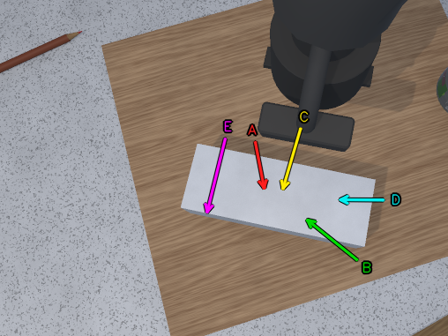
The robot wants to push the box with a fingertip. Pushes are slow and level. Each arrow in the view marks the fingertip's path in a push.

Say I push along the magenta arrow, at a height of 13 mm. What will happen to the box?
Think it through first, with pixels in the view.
The push goes from (225, 138) to (207, 211).
In the view, it goes mostly down.
The center of mass is at (278, 197).
The push's line passes left of the center of mass.
Pushing down, left of the center of mass, turns it counterclockwise.
Answer: It slides, and turns counterclockwise by about 30° (seen from above).
